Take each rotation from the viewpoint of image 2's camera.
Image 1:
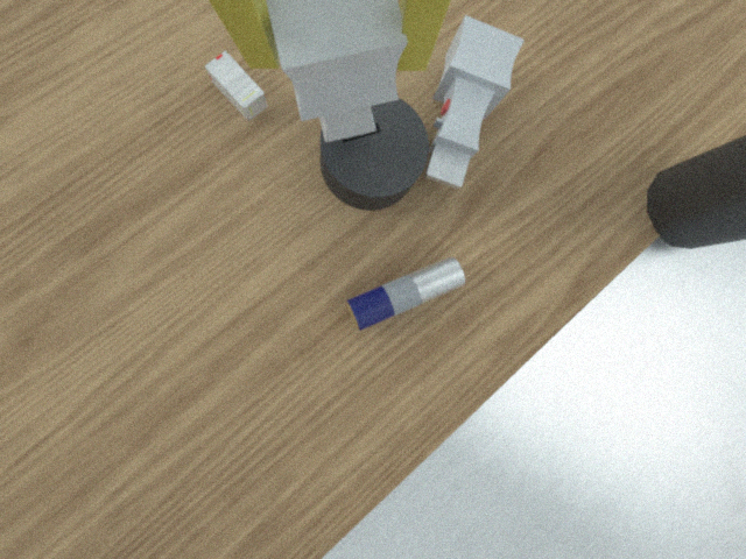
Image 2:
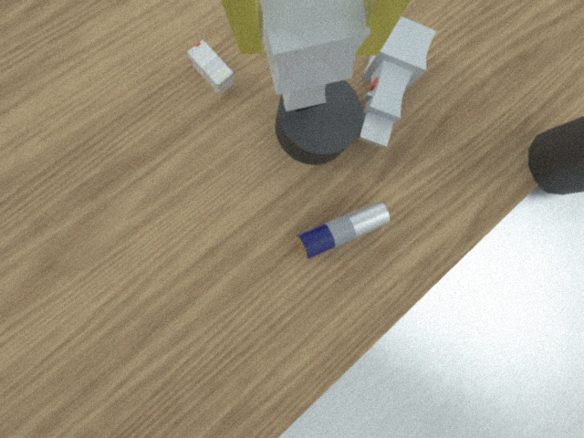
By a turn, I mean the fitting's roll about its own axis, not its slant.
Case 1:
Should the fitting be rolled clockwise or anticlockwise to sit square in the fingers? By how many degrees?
14° clockwise

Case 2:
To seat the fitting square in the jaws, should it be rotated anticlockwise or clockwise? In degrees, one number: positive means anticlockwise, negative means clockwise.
-14
